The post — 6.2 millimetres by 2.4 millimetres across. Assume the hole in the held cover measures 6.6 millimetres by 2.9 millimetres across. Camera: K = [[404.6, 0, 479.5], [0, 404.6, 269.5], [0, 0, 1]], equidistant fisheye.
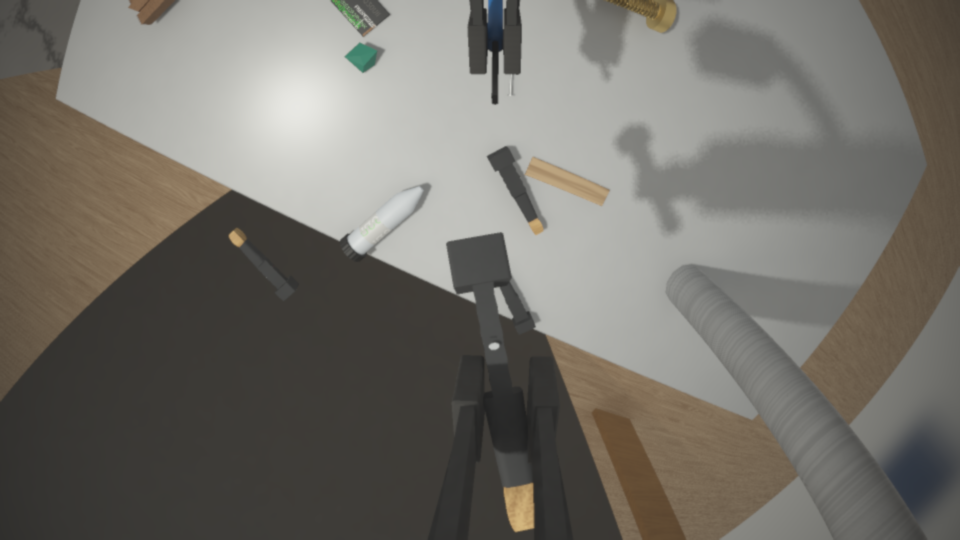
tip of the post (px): (494, 99)
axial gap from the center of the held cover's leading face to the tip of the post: 0.053 m
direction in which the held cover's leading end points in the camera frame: [-0.18, -0.97, 0.15]
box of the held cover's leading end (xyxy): [445, 231, 503, 255]
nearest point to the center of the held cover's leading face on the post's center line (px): (492, 255)
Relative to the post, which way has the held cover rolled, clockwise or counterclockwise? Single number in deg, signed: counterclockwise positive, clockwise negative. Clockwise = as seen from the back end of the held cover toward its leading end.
-3
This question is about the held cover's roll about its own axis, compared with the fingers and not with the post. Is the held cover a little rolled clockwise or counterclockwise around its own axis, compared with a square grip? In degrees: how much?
4° clockwise
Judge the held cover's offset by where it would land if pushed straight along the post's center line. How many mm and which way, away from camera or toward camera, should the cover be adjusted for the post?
13 mm away from the camera.
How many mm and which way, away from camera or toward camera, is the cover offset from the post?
13 mm toward the camera.
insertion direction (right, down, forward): [0.02, -0.99, 0.17]
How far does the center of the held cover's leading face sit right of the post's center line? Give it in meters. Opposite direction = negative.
-0.005
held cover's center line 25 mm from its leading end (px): (492, 340)
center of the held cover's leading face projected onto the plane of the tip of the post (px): (479, 75)
